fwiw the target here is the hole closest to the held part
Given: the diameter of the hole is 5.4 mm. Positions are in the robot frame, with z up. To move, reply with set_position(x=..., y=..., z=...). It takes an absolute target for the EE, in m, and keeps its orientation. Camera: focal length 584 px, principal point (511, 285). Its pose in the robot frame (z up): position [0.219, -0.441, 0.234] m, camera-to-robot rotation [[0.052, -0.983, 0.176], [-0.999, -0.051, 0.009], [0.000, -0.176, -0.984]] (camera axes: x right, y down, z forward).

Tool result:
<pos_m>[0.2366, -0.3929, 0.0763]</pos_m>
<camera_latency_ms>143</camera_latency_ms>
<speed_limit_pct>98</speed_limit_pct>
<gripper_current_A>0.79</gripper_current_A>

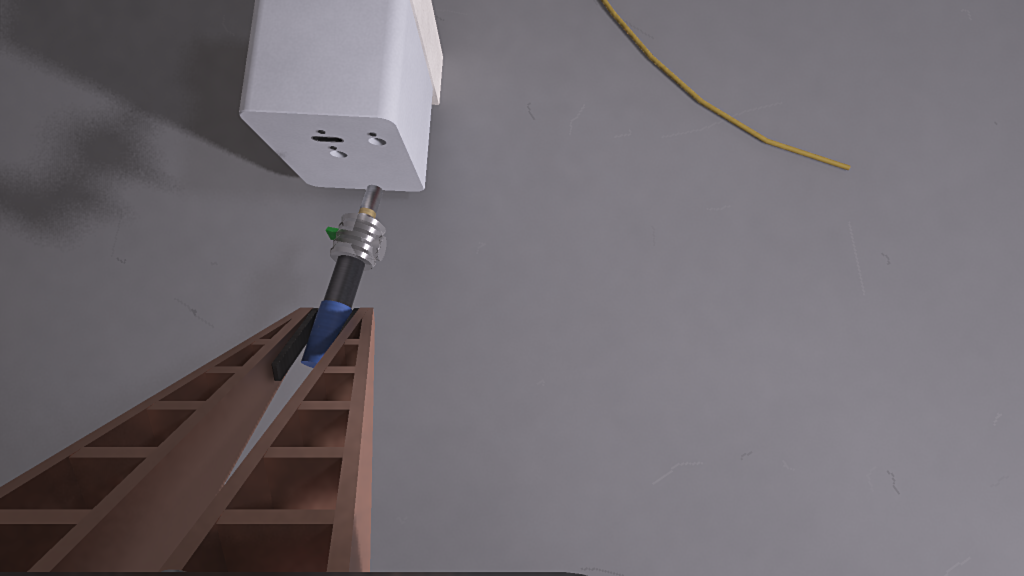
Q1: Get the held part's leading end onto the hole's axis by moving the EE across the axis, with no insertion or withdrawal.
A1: set_position(x=0.2366, y=-0.3909, z=0.0719)
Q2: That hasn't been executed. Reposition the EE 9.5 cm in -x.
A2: set_position(x=0.1416, y=-0.3929, z=0.0763)
